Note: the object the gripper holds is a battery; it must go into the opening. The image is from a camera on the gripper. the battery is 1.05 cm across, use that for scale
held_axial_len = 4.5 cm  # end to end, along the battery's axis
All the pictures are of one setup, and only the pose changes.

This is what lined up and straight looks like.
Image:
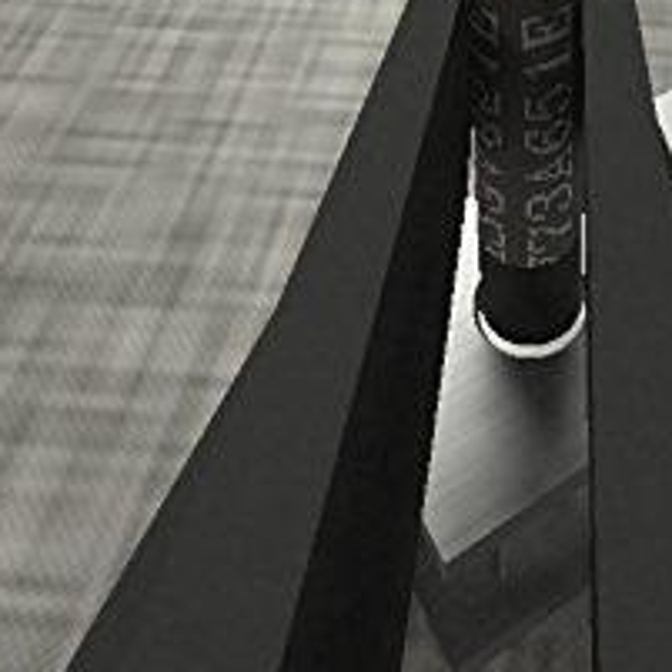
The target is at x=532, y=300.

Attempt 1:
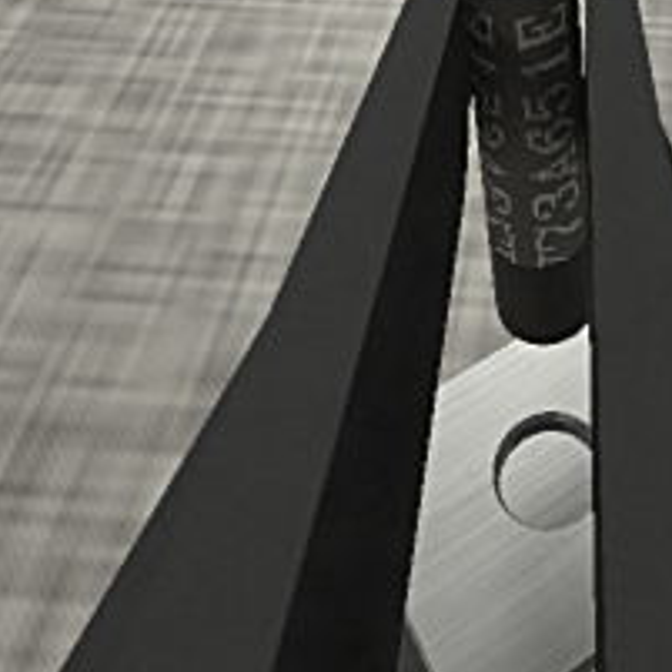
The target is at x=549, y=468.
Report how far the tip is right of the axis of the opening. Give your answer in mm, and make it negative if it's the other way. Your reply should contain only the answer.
+0.1

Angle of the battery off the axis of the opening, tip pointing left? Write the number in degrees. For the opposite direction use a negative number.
-3

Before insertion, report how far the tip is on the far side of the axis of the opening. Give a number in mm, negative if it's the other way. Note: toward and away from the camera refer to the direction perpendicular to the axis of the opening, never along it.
+2.5
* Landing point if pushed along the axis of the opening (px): x=550, y=444

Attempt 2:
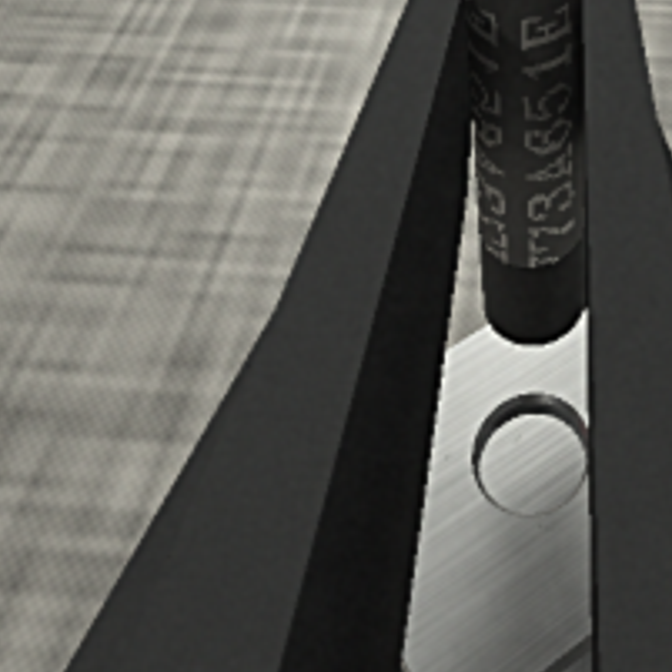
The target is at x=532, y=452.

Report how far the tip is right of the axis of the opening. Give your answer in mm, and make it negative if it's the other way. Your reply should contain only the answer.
+0.8

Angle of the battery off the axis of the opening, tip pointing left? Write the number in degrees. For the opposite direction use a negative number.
0

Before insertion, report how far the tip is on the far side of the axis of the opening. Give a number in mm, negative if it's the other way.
+6.1
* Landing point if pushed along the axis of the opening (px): x=537, y=391

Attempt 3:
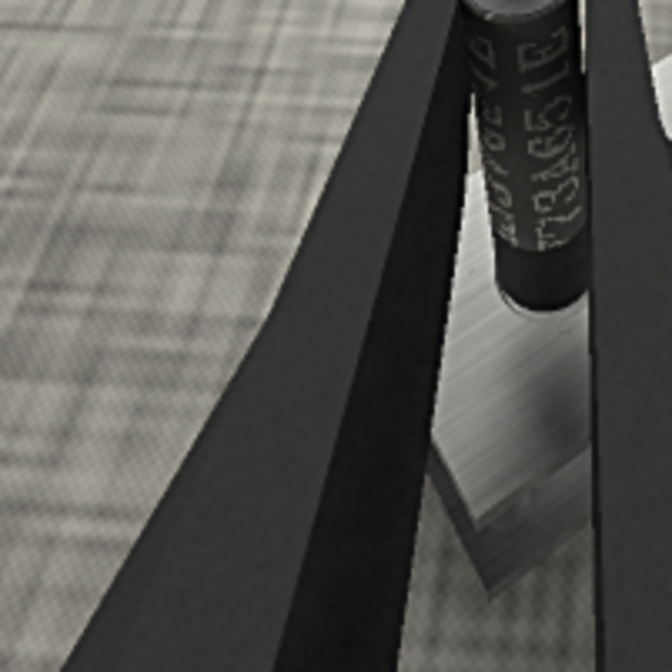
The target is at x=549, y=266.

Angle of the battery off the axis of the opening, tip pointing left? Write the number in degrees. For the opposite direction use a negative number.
-1

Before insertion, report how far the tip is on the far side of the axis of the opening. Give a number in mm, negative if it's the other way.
-4.1
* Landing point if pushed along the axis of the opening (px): x=550, y=304

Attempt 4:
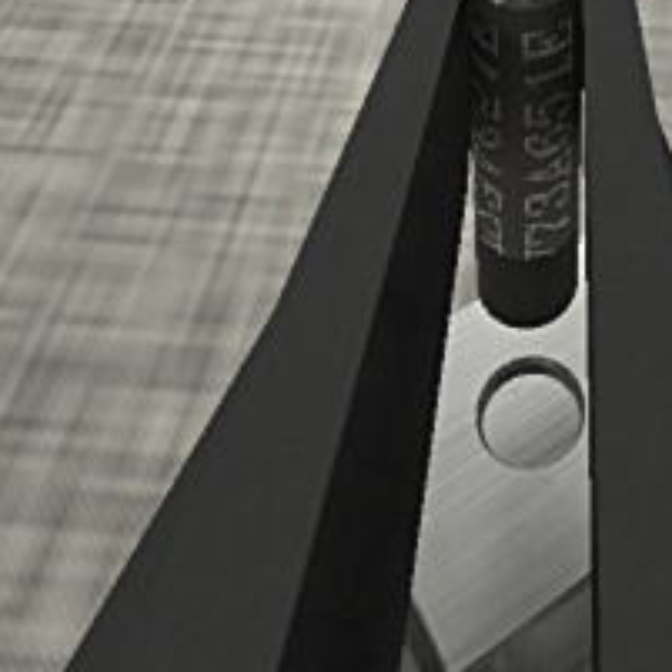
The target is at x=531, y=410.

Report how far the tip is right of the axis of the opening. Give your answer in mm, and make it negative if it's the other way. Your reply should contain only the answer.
+0.1

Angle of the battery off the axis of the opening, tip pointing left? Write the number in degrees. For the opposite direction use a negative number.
+1

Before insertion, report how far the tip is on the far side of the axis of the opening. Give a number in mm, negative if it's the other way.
+0.2
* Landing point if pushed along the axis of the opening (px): x=531, y=408

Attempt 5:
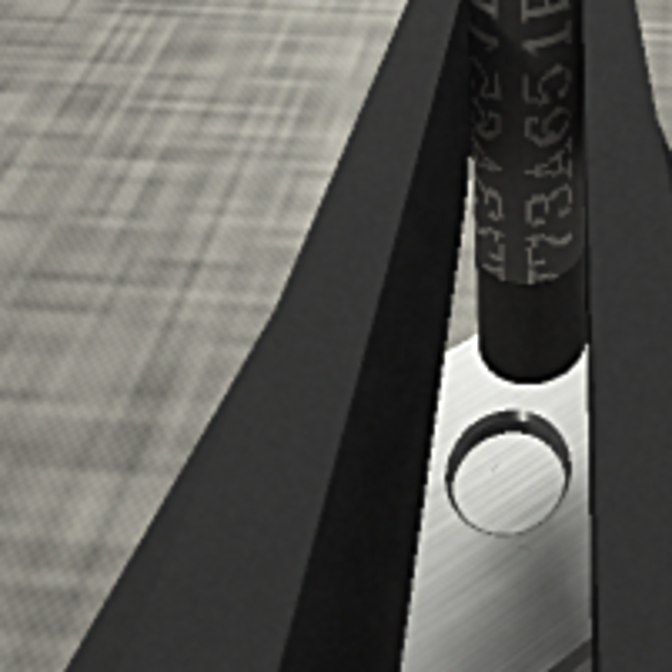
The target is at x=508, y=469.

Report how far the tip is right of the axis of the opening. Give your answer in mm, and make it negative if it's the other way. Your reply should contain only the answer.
+2.6

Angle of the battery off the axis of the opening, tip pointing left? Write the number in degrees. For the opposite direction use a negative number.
0

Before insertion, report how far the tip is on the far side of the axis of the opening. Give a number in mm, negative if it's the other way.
+4.2
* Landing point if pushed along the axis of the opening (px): x=534, y=424

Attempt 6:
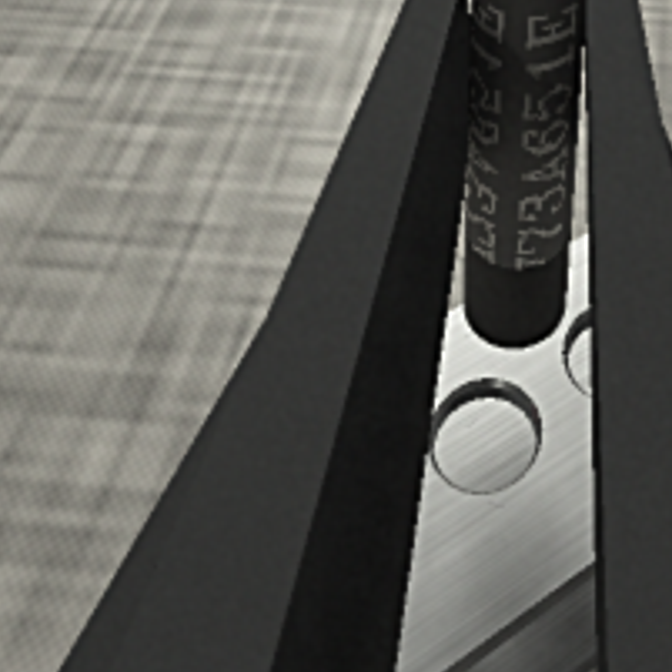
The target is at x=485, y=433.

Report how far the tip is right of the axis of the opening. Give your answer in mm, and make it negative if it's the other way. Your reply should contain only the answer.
+3.2

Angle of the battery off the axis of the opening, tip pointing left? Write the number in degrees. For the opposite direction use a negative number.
+2

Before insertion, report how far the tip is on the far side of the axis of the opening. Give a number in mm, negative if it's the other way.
+0.6
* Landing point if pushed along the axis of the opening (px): x=515, y=425

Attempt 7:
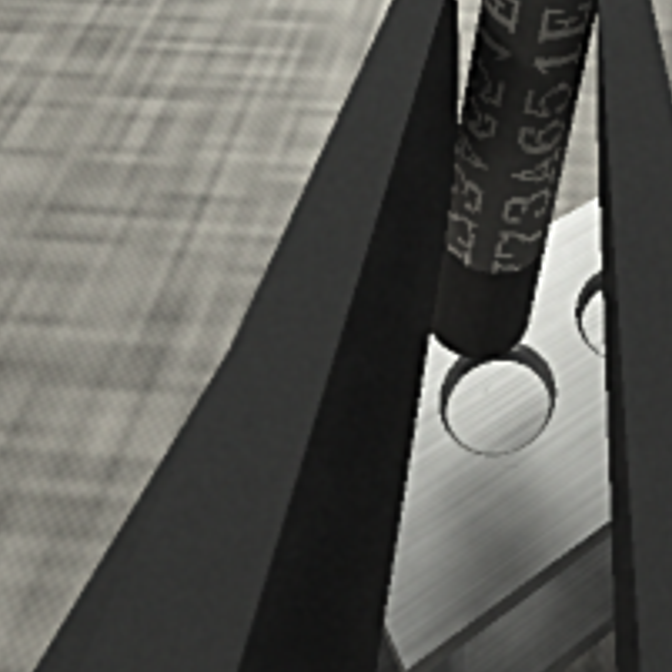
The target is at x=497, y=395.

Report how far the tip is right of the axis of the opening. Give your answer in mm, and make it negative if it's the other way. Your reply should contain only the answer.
-1.7

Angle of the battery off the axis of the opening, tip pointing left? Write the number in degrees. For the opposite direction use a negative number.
+11

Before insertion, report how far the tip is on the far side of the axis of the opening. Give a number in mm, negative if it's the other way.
-0.4
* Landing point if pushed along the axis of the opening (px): x=481, y=401
